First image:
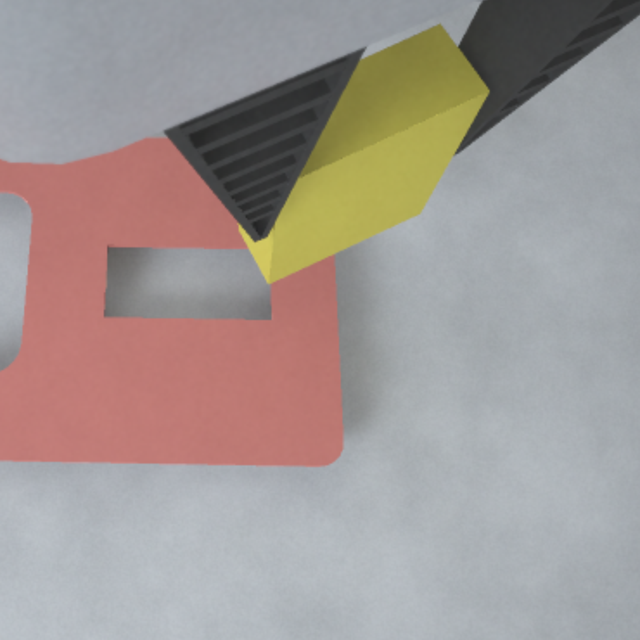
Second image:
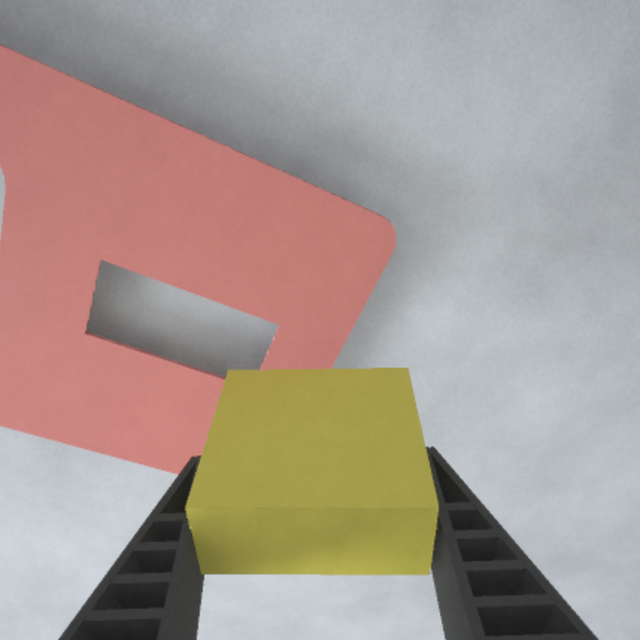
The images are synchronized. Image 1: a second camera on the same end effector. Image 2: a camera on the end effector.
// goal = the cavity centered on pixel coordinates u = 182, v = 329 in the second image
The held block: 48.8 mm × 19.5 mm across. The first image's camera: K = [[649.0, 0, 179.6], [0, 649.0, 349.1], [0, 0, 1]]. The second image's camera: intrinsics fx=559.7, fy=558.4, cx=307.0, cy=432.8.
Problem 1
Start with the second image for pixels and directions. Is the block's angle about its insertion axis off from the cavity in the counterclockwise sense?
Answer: Yes.
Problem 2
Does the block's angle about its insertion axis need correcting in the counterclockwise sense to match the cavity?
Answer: No.
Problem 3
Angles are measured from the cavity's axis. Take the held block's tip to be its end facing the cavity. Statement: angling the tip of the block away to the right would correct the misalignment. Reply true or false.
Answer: false
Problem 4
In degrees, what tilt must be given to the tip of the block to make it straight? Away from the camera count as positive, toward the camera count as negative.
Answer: -2°
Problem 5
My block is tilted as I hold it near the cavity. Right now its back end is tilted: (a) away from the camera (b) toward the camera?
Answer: b
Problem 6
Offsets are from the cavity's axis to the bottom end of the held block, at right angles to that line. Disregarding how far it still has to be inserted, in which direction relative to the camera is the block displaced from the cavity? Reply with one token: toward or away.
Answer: away
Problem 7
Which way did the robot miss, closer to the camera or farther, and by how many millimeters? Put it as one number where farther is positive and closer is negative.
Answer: +2.4 mm
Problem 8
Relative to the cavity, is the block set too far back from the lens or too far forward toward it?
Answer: Too far back from the lens, 2.4 mm.
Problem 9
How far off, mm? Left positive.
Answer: -41.2 mm
